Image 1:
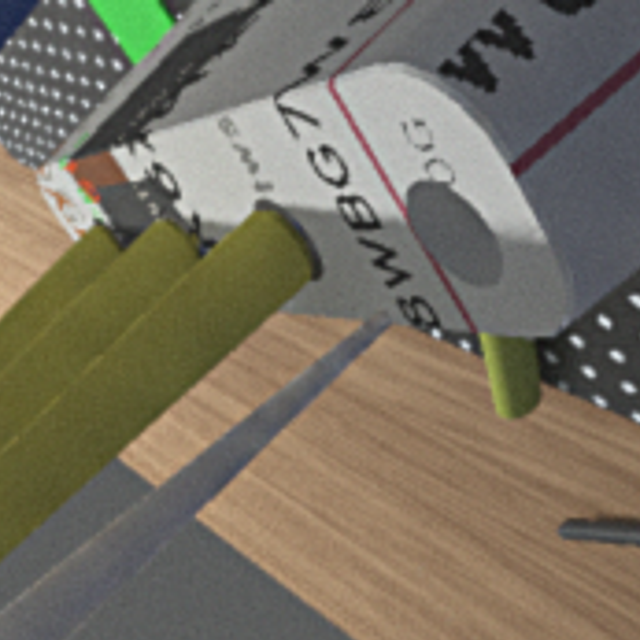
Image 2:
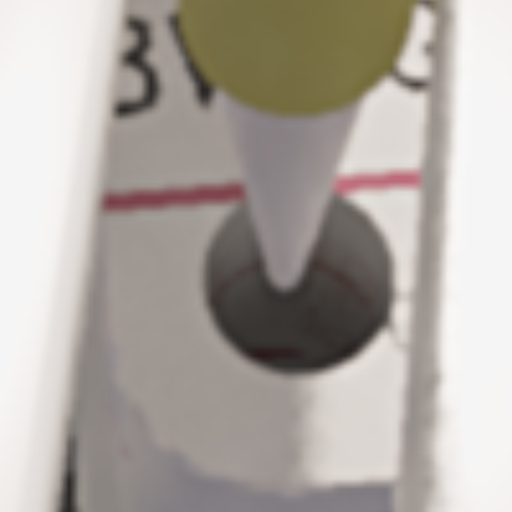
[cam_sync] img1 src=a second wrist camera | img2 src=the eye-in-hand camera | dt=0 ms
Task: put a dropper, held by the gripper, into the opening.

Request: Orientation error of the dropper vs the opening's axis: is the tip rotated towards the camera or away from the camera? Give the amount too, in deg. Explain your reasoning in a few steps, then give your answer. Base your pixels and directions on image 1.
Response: If it were straight, the dropper would be seen about 72° from end-on
It's seen about 74° from end-on
Its tail end leans 74 - 72 = 2° away from the camera, so its tip points towards the camera
Answer: 2° towards
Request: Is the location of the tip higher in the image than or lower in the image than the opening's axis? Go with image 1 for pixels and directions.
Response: lower
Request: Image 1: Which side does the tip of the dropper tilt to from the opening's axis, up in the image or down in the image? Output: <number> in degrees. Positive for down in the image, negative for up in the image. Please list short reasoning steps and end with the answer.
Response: Tip at (386, 316)
30 mm back along its center line: (90, 577)
If it were straight, that would be at (88, 574)
The difference has a component of 3.6 px down in the image
At about 10.47 px/mm, that's 3.6 / 10.47 = 0.3 mm
Its tail end leans asin(0.3 / 30) = 1° that way, so its tip points up in the image
Answer: -1
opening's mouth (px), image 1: (453, 234)
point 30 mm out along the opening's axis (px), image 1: (141, 507)
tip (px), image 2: (284, 273)
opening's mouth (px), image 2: (300, 279)
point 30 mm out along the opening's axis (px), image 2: (322, 144)
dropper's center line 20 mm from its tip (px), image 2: (288, 177)
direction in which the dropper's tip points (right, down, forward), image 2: [0.02, 0.35, 0.94]
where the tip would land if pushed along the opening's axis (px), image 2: (280, 300)
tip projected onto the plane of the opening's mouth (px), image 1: (467, 246)
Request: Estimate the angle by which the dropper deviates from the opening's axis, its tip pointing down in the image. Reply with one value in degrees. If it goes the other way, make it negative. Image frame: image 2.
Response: 1
